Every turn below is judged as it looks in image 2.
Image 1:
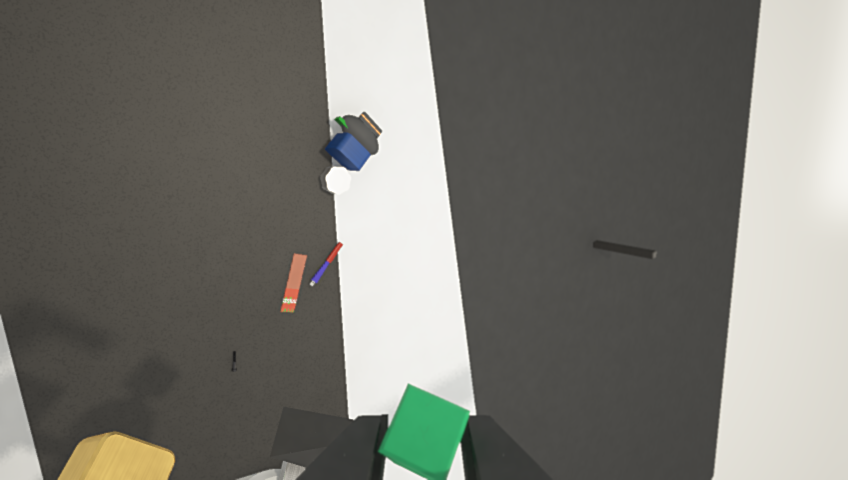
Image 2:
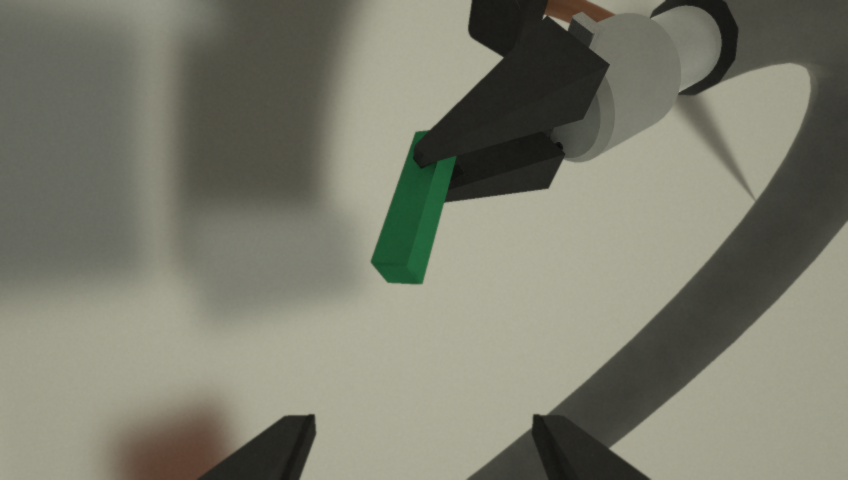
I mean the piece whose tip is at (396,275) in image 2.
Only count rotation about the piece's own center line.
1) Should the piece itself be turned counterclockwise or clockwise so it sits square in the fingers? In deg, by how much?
23 deg clockwise
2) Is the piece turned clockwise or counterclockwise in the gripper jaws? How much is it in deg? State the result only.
23 deg counterclockwise
